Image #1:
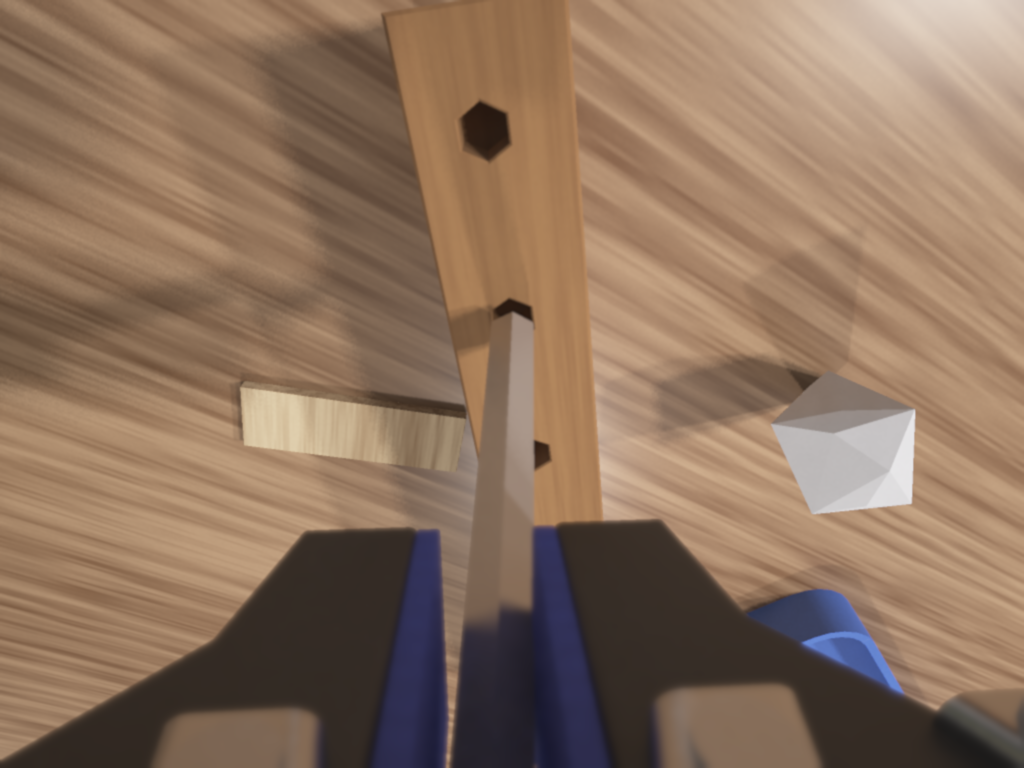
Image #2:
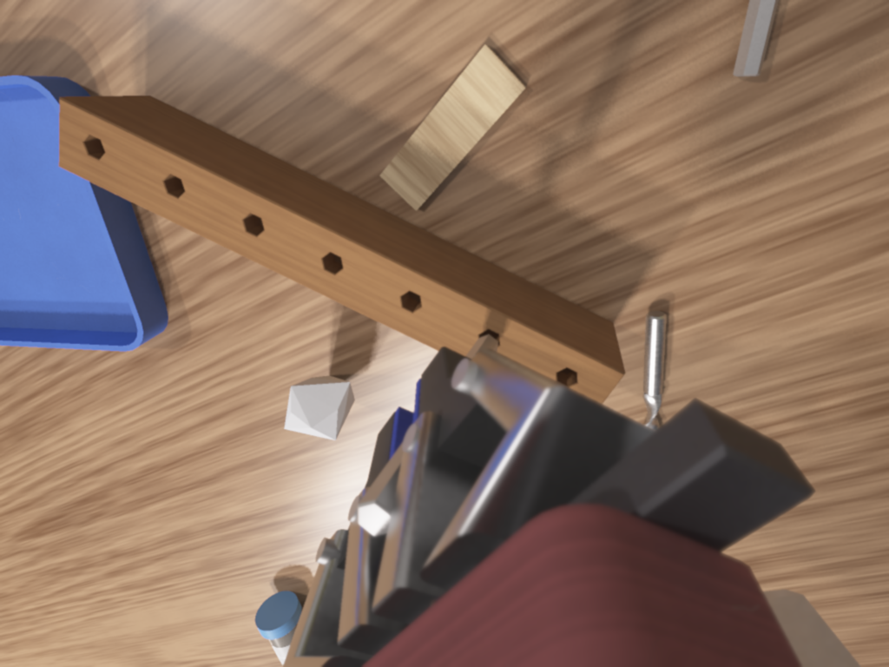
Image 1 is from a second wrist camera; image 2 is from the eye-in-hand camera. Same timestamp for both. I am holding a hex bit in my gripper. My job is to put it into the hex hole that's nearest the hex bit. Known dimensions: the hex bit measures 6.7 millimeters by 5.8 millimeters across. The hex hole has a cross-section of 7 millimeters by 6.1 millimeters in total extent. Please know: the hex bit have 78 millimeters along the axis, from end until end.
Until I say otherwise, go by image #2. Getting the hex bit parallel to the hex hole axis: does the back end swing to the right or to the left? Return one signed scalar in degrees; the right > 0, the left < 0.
7
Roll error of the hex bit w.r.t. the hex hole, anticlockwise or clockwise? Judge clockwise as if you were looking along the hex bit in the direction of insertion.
clockwise
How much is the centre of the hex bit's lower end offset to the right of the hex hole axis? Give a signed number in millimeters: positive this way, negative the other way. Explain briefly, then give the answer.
Tip at x=488, y=344, hex hole at x=489, y=339
Gap along the axis ≈ 3.2 mm
Pushed straight in, it lands at x=489, y=339
Its miss has a component of 0.1 px to the right
Scale that way ≈ 3.37 px/mm
Offset = 0.1 / 3.37 = 0.0 mm
Answer: 0.0
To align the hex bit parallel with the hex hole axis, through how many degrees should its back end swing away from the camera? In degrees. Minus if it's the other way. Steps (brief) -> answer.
If it were straight, the hex bit would be seen about 28° from end-on
It's seen about 23° from end-on
Its back end leans 28 - 23 = 5° nearer to the camera, so its tip points further from the camera
Answer: 5
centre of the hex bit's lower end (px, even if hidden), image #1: x=512, y=330
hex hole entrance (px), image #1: x=511, y=320
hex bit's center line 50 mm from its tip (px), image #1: x=495, y=717
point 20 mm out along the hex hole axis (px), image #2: x=480, y=374
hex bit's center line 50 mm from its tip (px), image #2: x=433, y=428
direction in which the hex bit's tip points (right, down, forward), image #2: [0.29, -0.31, 0.91]
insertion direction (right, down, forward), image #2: [0.20, -0.44, 0.88]
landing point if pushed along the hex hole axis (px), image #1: x=511, y=320
